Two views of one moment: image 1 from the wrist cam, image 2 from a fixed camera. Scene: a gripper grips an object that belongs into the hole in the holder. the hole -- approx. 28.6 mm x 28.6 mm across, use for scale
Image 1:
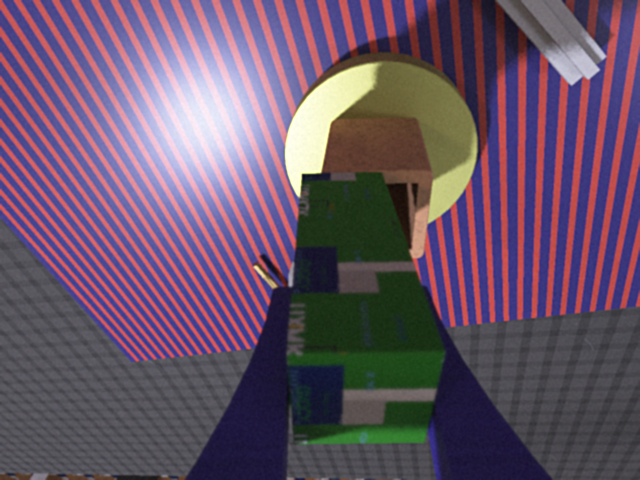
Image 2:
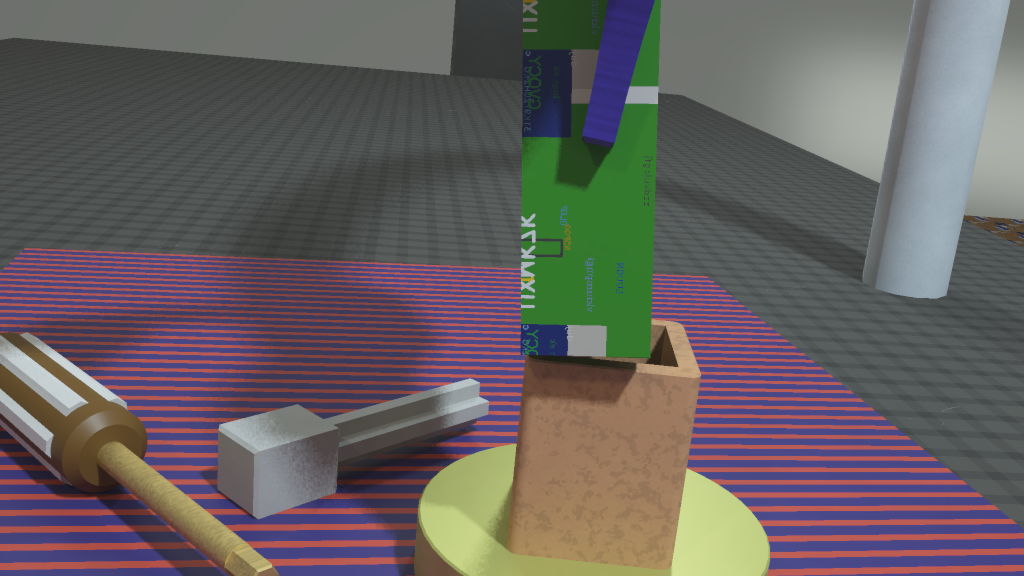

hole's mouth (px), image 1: (374, 218)
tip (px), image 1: (340, 208)
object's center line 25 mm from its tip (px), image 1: (345, 247)
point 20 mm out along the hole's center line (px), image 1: (375, 253)
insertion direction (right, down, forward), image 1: [0.09, -0.61, 0.79]
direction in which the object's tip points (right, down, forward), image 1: [-0.01, -0.53, 0.85]
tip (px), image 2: (586, 342)
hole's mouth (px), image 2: (610, 339)
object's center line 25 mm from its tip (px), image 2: (588, 228)
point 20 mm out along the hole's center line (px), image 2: (620, 255)
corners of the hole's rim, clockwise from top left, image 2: (548, 314), (665, 326), (678, 367), (547, 353)
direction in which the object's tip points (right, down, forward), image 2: [-0.01, 0.98, 0.18]
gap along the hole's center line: 2.7 mm
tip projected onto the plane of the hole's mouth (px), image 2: (584, 353)
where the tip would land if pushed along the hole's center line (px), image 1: (341, 203)
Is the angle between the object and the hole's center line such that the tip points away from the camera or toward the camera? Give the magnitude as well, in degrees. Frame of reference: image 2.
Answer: 6° toward
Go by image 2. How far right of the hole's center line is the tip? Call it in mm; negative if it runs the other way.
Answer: -5.2
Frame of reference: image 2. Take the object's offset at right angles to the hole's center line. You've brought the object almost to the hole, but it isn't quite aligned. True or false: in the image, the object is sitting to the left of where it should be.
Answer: True
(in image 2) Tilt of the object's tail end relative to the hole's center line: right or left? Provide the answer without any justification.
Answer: left
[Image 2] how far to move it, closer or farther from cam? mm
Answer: farther, 12.3 mm
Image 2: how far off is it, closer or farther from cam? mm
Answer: closer, 12.3 mm
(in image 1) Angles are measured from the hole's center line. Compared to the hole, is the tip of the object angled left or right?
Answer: Left.
